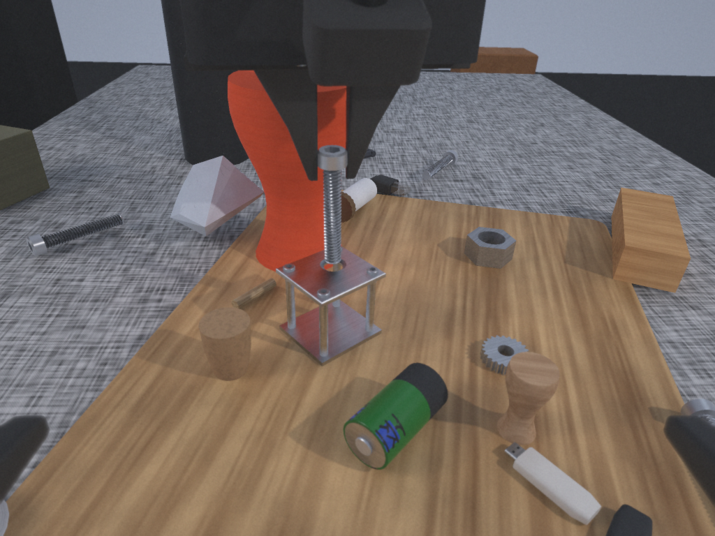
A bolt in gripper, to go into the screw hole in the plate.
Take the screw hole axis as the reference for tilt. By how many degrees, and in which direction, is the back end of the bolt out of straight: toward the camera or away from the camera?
2°, toward the camera

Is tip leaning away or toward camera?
away
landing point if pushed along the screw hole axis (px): [332, 261]
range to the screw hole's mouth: 29.4 cm

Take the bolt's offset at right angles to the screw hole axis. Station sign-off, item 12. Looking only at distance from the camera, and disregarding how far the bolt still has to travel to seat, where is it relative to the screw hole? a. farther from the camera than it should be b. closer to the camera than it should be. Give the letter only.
a

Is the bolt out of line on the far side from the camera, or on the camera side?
On the far side from the camera, 3 mm.
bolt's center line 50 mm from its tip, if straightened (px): [333, 180]
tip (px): [332, 260]
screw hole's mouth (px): [333, 264]
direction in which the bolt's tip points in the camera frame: [-0.02, 0.82, 0.57]
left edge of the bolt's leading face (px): [324, 260]
